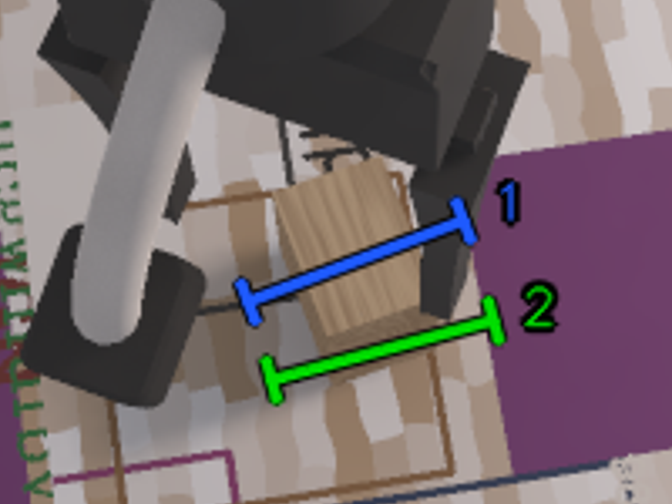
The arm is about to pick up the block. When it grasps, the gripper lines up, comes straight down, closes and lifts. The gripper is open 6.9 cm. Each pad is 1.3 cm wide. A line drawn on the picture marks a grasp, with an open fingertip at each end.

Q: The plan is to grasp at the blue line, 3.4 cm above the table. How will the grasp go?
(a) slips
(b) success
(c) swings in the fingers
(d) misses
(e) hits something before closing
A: b
